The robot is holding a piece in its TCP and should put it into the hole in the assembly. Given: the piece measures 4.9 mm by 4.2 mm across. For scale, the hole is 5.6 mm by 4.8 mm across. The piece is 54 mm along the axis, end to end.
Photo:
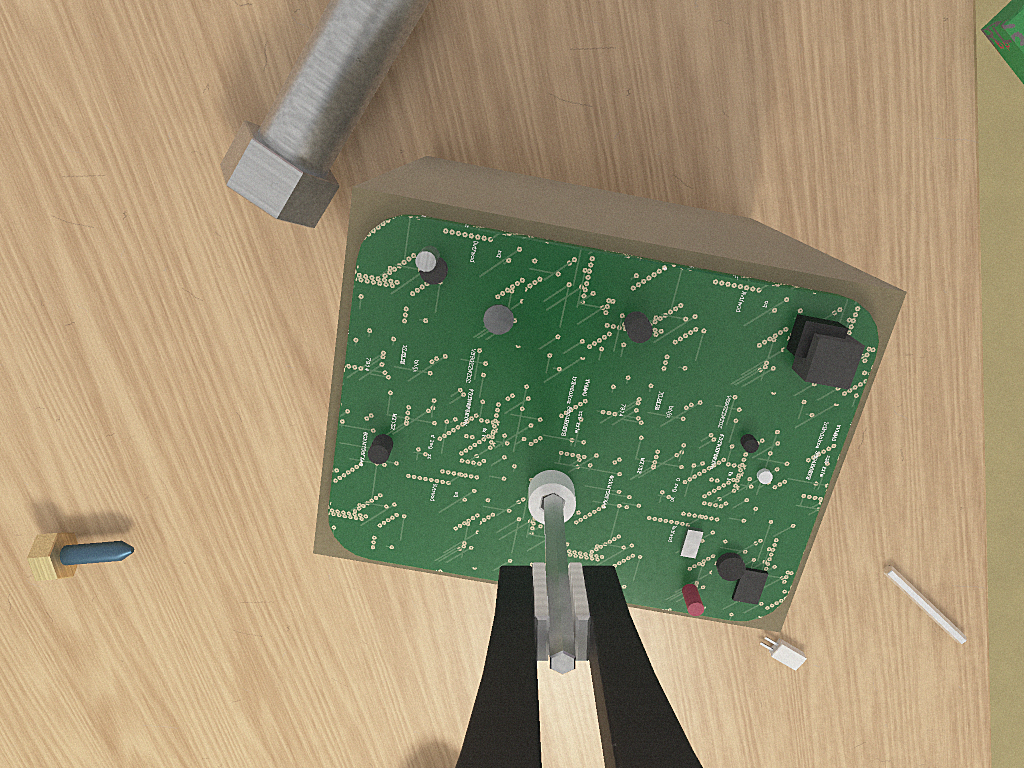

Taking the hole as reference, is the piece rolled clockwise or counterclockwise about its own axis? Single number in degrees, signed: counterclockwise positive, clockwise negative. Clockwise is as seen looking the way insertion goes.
+10
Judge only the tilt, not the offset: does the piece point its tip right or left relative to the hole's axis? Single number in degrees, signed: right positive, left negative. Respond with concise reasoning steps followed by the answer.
Tip at (552, 502)
50 mm back along its center line: (561, 648)
If it were straight, that would be at (561, 648)
The difference has a component of 0.0 px left
At about 5.99 px/mm, that's 0.0 / 5.99 = 0.0 mm
Its rear end leans asin(0.0 / 50) = 0° that way
Answer: 0
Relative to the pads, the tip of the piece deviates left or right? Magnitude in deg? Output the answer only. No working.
1° right
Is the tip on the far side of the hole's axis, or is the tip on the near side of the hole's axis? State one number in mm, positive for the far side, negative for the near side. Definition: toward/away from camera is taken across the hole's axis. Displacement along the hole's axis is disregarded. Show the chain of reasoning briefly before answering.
Tip at (552, 502), hole at (552, 504)
Gap along the axis ≈ 0.2 mm
Pushed straight in, it lands at (552, 502)
Its miss has a component of 2.5 px to the near side
Scale that way ≈ 3.85 px/mm
Offset = 2.5 / 3.85 = 0.6 mm
Answer: -0.6
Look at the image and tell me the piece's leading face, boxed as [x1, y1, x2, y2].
[543, 493, 562, 511]
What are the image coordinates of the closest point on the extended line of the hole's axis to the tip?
(552, 505)
